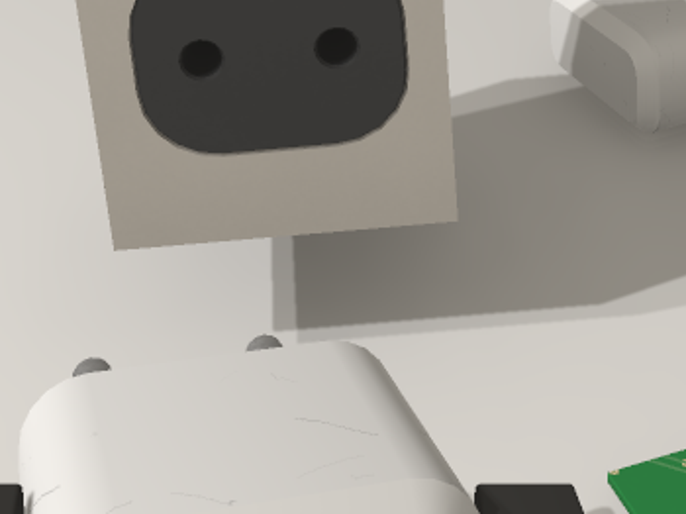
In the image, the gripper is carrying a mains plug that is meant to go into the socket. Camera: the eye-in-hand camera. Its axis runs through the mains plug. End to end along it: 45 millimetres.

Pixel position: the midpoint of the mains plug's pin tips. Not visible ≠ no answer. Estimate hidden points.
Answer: [178, 363]
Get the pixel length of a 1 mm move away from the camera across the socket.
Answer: 6.5
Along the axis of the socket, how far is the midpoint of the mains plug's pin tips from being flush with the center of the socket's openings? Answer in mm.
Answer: 46.4 mm
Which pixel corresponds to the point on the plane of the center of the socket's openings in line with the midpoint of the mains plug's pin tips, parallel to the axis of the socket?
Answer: [196, 138]
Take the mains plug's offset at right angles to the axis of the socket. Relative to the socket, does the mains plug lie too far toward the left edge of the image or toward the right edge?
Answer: It lies too far toward the left edge.
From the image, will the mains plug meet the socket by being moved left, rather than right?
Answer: No
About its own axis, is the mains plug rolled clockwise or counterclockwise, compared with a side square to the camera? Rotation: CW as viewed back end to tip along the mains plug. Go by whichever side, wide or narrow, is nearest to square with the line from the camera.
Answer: Clockwise
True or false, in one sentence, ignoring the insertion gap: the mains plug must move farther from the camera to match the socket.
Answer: False, it must not move farther from the camera.
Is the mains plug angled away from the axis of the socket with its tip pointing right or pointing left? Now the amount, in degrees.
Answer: Left, 13 degrees
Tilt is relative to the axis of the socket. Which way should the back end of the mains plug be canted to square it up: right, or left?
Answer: It should be canted left.
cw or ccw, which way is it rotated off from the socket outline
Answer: cw
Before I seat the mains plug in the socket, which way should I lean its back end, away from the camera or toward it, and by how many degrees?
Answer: Away from the camera, by 13 degrees.
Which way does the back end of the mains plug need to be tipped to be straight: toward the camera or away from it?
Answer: The back end needs to be tipped away from the camera.
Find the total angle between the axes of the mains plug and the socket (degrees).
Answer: 18 degrees
